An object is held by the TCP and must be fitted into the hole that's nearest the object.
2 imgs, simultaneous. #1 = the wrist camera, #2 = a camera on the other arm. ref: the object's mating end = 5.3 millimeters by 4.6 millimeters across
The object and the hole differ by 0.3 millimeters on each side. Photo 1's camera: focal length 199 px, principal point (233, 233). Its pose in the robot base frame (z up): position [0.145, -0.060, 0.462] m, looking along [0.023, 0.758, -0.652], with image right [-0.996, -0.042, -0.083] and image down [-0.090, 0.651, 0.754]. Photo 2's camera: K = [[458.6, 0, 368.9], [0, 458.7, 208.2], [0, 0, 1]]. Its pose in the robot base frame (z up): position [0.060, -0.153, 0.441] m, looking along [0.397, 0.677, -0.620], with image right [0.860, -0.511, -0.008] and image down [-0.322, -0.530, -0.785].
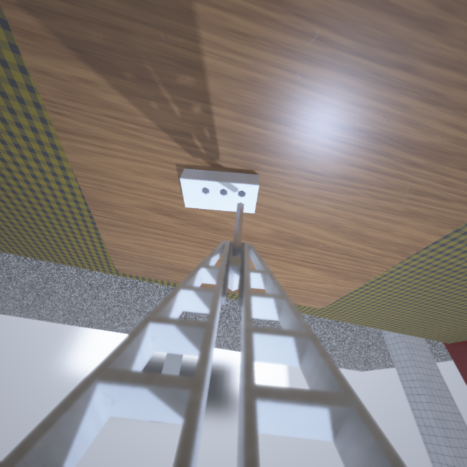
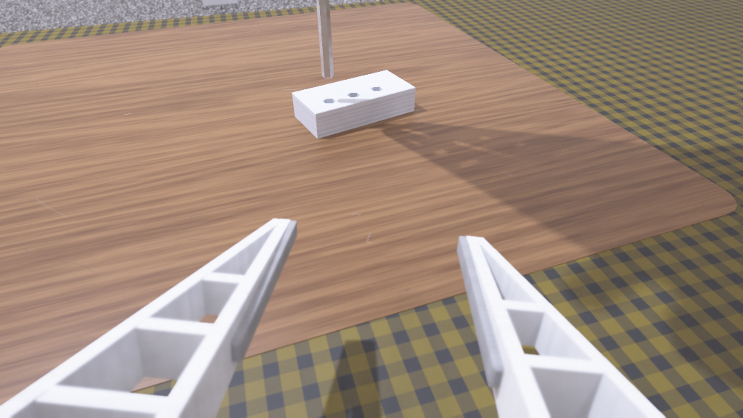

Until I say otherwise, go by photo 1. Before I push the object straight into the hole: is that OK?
Yes. It's lined up and straight, so push it straight in.
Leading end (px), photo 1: (240, 205)
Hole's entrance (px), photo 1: (241, 194)
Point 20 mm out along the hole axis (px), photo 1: (239, 213)
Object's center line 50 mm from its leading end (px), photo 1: (234, 269)
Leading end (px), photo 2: (327, 76)
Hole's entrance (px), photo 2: (329, 100)
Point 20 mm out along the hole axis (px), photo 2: (326, 58)
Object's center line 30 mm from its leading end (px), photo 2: (323, 6)
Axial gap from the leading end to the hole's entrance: 11.8 mm
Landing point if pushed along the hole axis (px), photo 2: (329, 100)
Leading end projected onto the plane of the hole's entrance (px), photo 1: (241, 194)

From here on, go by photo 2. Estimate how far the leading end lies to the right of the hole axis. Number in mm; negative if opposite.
0.0
